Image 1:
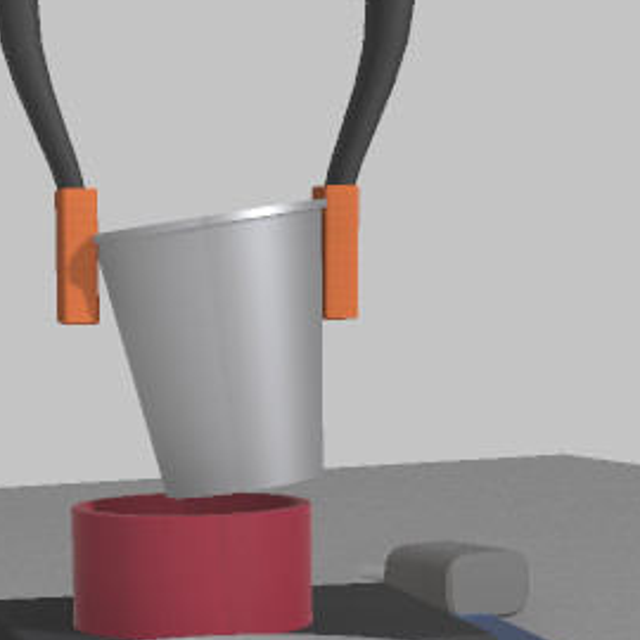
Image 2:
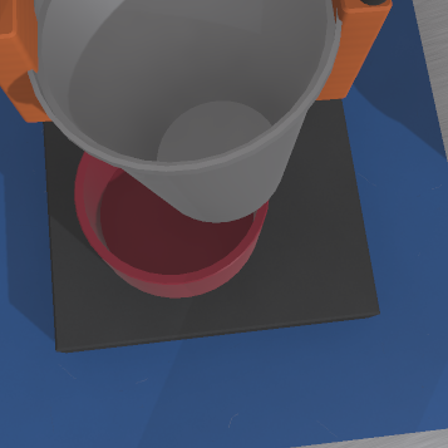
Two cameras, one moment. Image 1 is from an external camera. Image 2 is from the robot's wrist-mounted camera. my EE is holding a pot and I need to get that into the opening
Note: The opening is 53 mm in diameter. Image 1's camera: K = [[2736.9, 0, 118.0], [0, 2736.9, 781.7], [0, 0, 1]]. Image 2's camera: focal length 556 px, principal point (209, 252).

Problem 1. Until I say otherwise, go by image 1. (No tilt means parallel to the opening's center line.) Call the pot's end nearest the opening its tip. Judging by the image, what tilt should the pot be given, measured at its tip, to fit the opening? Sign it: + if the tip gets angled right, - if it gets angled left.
-7°
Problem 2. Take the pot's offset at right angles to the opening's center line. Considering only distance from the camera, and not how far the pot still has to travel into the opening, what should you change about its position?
Move it closer to the camera
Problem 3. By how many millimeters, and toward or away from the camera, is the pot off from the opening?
8.8 mm away from the camera.
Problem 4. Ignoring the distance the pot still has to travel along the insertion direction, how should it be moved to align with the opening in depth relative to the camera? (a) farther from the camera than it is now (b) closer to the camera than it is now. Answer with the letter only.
b
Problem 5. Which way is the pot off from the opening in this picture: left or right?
right
